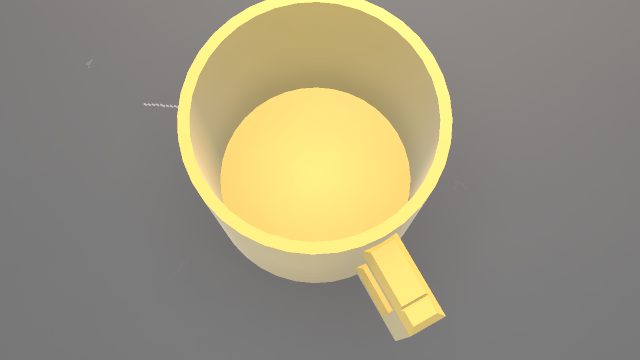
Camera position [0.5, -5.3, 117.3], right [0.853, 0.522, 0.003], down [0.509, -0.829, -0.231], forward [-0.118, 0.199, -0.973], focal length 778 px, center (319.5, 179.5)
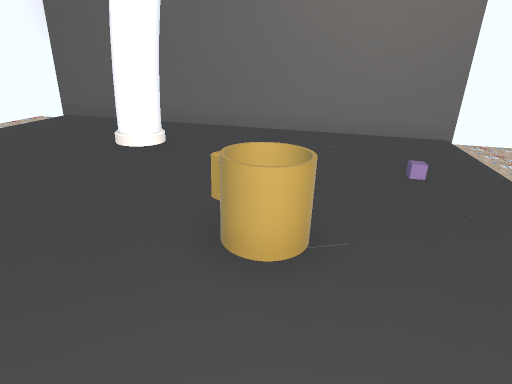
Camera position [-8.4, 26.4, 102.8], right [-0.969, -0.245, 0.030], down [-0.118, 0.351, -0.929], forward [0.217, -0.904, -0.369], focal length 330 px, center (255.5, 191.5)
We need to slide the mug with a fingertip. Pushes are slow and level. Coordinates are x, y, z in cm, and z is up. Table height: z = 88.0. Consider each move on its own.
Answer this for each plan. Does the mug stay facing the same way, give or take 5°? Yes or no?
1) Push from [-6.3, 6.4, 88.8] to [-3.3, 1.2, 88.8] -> Yes
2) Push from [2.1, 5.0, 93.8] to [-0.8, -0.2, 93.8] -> No
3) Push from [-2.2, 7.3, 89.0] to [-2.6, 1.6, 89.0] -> Yes
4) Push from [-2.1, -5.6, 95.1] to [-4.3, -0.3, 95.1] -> No
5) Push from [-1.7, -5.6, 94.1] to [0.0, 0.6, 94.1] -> No
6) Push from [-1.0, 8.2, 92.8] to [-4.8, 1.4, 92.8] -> No
